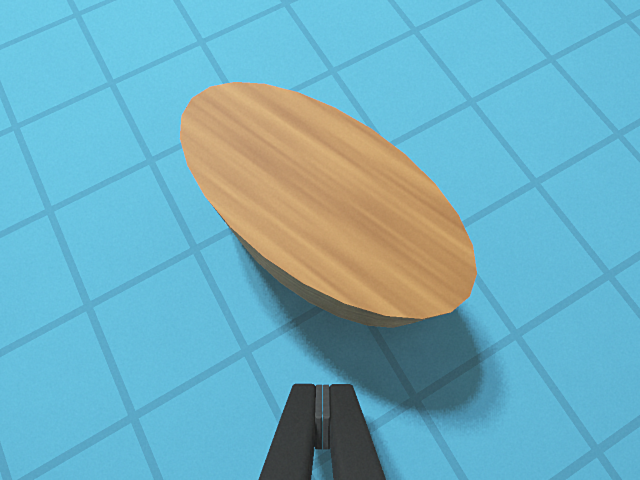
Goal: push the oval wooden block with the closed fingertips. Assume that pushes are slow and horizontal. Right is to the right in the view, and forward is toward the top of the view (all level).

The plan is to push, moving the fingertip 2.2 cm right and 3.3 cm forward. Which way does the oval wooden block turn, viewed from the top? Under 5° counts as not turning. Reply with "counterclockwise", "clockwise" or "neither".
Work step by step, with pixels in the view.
The push goes from (322, 398) to (389, 288).
In the view, it goes mostly up.
The center of mass is at (320, 215). Projected to the push's height, it's at (320, 222).
The push's line passes right of the center of mass.
Pushing up, right of the center of mass, turns it counterclockwise.
Answer: counterclockwise
